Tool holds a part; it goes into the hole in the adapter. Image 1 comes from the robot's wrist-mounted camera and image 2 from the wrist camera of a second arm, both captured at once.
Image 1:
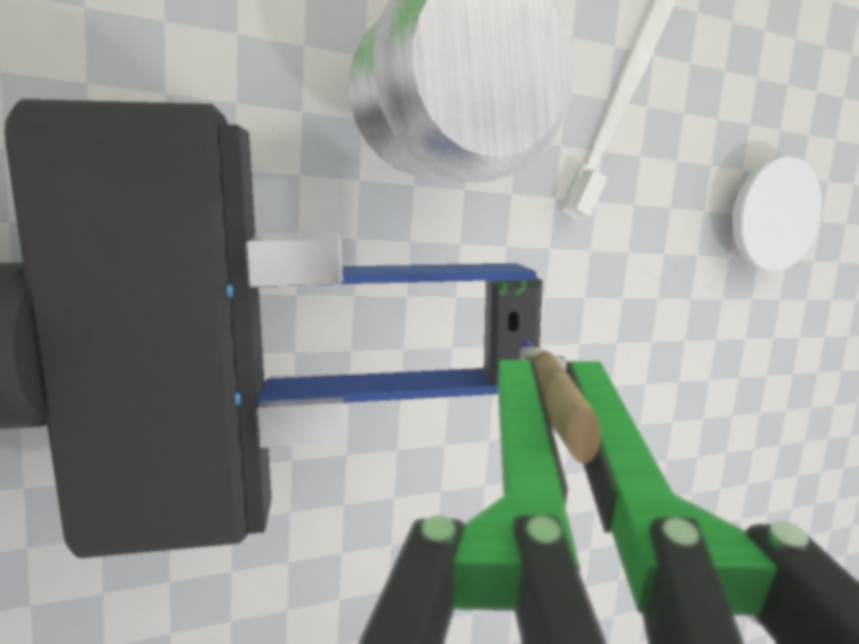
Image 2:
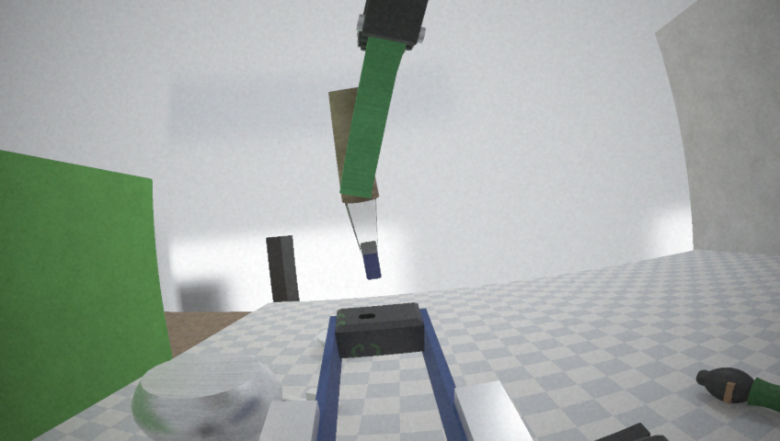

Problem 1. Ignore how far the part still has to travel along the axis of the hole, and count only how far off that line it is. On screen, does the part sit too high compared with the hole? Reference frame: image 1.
No
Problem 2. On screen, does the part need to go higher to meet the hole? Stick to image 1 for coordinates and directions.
Yes
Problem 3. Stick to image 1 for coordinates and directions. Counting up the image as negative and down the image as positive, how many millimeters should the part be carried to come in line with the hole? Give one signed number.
-4.4 mm
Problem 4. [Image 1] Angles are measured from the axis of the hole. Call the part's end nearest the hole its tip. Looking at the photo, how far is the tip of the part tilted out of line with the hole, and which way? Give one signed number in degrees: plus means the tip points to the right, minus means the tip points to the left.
4°
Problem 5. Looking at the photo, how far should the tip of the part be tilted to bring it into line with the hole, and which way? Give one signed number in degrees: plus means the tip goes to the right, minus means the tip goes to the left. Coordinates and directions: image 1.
-4°
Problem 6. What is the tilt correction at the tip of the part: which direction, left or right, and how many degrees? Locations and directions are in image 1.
Left, 4°
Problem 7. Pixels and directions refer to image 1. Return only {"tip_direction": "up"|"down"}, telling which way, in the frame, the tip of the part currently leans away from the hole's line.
{"tip_direction": "down"}
